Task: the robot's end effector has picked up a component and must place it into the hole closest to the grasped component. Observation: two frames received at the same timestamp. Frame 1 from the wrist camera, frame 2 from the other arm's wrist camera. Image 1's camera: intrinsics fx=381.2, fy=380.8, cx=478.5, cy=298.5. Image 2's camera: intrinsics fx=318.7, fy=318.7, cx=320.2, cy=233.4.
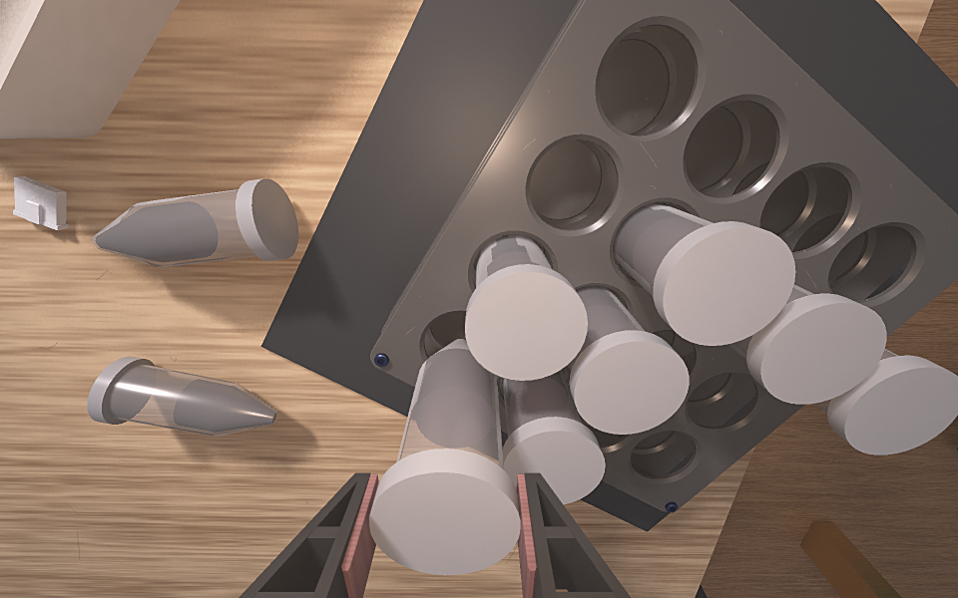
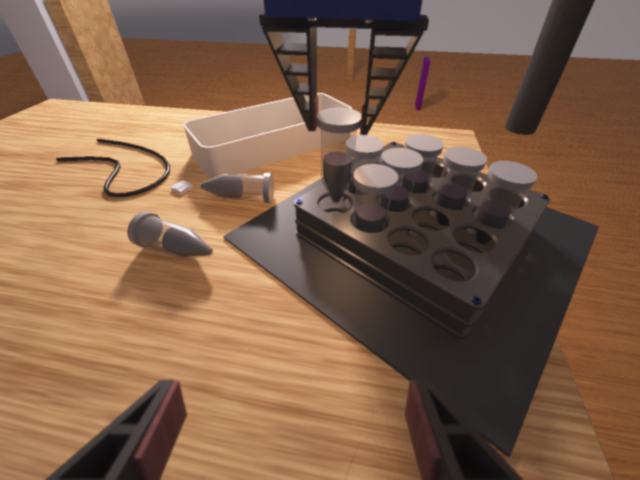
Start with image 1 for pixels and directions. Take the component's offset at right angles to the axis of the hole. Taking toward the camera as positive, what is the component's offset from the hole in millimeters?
1.0 mm

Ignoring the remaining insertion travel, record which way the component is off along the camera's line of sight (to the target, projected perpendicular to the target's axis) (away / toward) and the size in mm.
Toward, 1.0 mm

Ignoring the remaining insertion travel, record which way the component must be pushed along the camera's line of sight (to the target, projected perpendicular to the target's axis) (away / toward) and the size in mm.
Away, 1.0 mm
